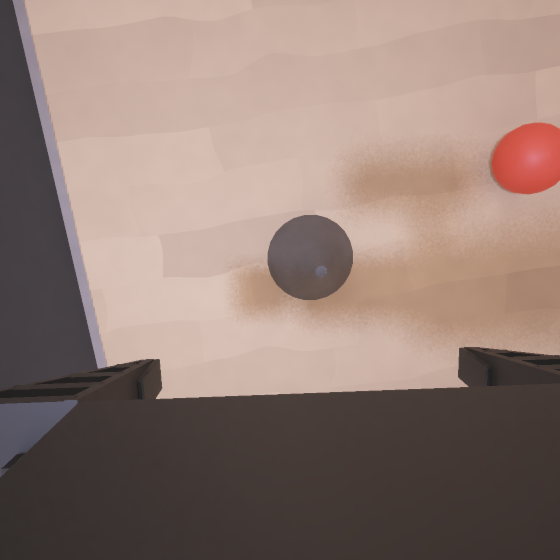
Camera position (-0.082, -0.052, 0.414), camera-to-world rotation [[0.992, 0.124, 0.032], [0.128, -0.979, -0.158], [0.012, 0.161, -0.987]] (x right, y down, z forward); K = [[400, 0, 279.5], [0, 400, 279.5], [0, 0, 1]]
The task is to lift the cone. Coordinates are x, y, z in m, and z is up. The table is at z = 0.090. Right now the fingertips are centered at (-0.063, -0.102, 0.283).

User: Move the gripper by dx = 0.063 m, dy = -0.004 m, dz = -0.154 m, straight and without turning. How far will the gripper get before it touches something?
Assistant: All the way

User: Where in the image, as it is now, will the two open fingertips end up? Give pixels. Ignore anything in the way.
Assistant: (306, 305) and (445, 300)

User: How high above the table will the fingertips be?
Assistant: 0.039 m

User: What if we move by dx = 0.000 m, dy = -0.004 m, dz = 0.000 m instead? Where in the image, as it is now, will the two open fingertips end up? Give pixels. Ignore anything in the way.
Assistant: (160, 384) and (455, 373)

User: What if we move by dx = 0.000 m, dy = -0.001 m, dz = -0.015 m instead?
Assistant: (173, 360) and (440, 350)
